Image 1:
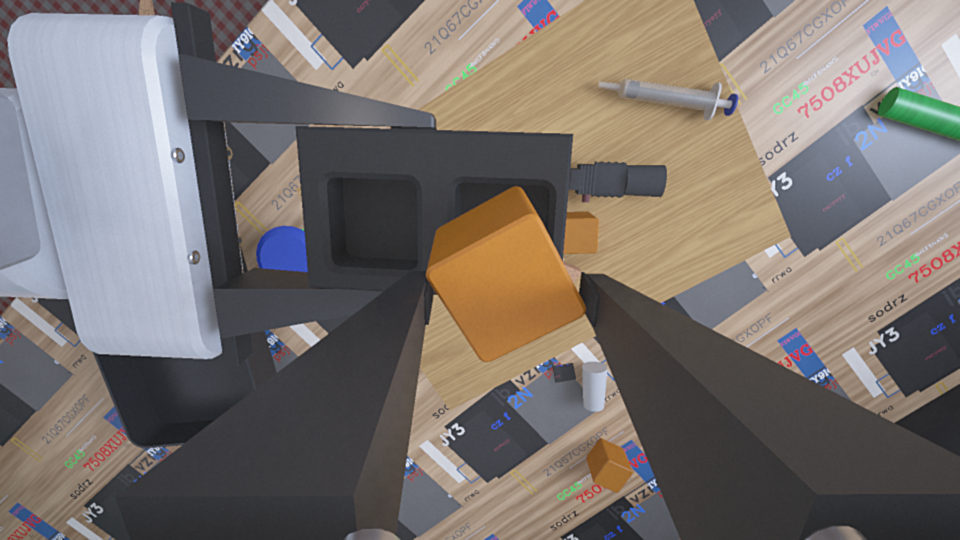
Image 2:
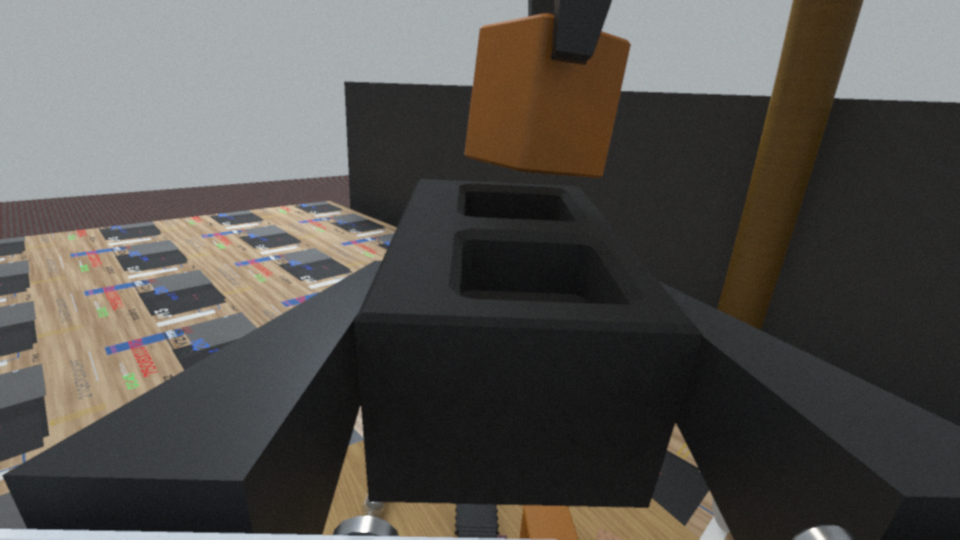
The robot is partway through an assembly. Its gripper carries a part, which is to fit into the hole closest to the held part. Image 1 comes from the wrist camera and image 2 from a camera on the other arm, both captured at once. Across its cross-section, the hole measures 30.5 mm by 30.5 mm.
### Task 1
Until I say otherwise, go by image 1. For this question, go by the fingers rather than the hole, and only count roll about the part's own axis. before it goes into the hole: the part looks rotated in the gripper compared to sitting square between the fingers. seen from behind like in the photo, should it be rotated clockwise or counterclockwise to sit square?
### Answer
clockwise
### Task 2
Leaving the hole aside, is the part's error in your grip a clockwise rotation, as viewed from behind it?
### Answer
No
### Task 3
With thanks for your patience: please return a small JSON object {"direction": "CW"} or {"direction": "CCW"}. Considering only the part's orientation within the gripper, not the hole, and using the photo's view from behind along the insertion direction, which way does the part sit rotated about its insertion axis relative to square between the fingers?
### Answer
{"direction": "CCW"}
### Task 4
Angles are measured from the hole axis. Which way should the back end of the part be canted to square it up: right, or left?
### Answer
It should be canted left.
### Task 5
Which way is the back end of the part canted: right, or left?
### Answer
It's canted right.
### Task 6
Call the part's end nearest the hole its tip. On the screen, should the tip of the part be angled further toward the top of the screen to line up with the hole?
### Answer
No
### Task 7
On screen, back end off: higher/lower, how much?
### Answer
Lower, 5.1°
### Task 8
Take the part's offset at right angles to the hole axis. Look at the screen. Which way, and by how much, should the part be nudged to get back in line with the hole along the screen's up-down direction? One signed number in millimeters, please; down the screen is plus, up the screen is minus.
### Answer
-3.1 mm
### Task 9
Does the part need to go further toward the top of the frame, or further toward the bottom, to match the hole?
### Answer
Further toward the top
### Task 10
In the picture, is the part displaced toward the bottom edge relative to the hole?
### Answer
Yes
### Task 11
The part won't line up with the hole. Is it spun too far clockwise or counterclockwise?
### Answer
It's spun 30.5° too far counterclockwise.
